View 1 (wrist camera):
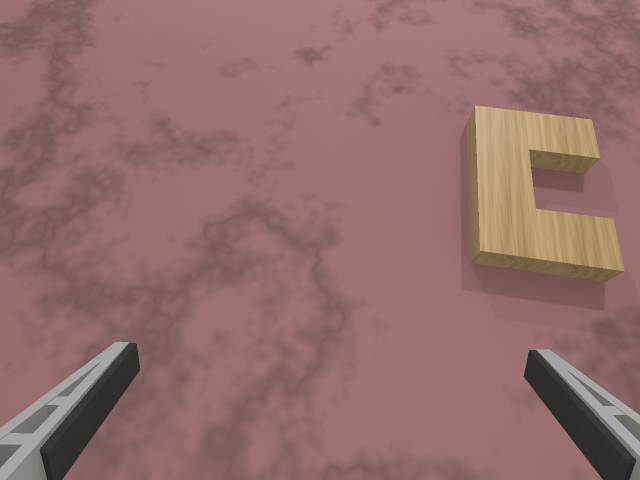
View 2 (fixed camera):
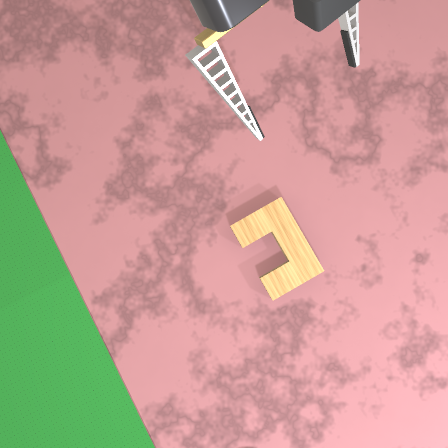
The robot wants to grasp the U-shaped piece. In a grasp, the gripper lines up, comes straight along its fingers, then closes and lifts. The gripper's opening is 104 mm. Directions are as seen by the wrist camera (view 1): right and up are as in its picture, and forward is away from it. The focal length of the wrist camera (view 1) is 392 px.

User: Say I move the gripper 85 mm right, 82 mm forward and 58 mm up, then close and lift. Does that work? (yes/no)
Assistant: yes

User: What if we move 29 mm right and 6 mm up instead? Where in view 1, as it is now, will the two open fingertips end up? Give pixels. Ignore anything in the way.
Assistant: [248, 333] and [634, 340]

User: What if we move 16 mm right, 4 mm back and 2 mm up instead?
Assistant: [195, 354] and [596, 361]
